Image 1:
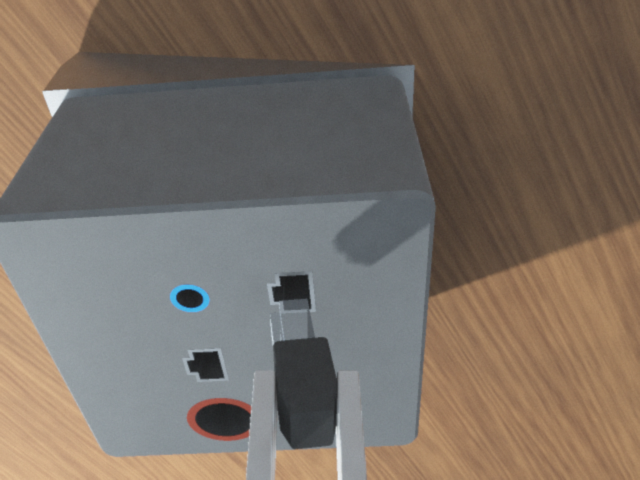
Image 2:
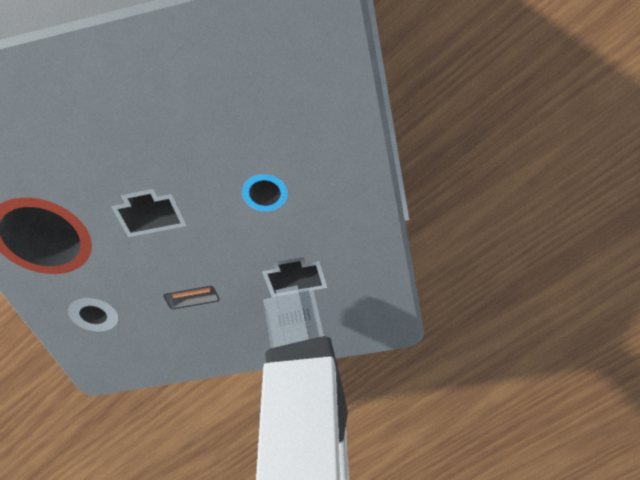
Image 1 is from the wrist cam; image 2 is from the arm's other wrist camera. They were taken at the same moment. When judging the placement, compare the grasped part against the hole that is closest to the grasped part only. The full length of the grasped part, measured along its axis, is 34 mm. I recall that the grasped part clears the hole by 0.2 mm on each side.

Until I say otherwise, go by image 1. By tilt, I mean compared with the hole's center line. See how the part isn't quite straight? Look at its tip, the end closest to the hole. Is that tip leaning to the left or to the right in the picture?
Left

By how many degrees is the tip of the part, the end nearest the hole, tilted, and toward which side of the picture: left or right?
7° to the left

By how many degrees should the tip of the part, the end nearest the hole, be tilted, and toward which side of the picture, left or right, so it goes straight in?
7° to the right

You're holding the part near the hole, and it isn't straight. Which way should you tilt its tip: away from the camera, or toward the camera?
toward

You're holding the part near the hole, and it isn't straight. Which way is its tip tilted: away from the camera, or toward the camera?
away

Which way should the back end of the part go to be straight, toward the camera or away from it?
Away from the camera, by 9°.

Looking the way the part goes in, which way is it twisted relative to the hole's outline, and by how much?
Clockwise, 4°

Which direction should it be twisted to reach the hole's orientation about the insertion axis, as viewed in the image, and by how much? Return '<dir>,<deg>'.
counterclockwise,4

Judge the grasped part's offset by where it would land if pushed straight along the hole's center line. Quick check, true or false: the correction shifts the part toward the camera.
True
